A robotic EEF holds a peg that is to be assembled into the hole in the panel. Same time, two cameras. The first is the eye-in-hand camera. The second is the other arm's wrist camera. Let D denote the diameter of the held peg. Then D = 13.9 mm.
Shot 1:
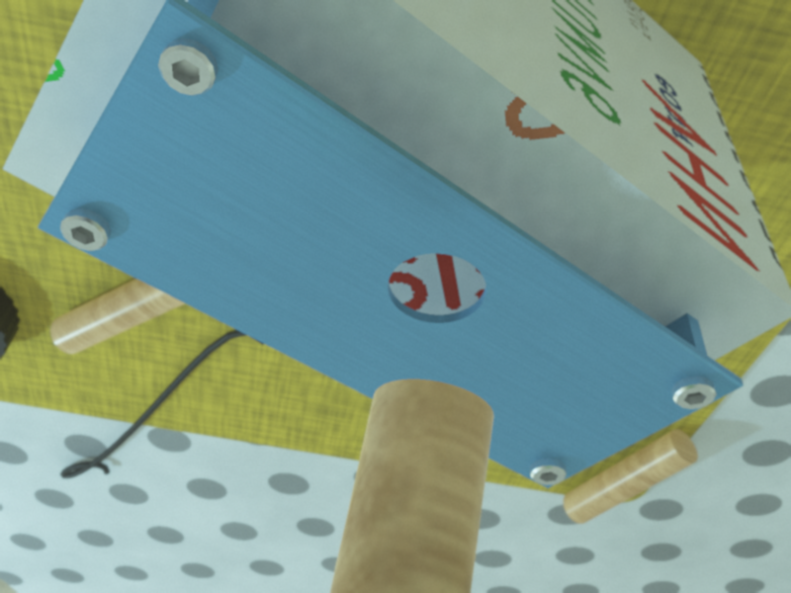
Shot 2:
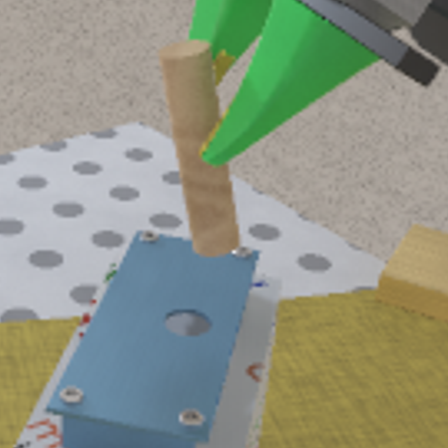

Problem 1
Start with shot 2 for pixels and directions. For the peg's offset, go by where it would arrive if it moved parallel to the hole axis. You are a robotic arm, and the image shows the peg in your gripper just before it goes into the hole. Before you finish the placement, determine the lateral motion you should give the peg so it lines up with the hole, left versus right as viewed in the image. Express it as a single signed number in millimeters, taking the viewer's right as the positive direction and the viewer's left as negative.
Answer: -6.3 mm
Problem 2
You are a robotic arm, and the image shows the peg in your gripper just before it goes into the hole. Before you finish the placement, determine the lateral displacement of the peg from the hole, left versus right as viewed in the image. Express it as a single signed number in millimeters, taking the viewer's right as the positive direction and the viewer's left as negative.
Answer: +6.3 mm
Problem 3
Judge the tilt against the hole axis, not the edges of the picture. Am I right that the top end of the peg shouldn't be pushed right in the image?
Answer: No
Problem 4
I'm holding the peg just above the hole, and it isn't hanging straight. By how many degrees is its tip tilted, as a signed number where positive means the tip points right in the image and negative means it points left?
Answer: 13°
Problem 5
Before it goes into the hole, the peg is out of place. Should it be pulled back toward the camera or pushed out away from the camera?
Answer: Pulled back
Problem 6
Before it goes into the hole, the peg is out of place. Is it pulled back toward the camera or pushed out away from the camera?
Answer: Pushed out
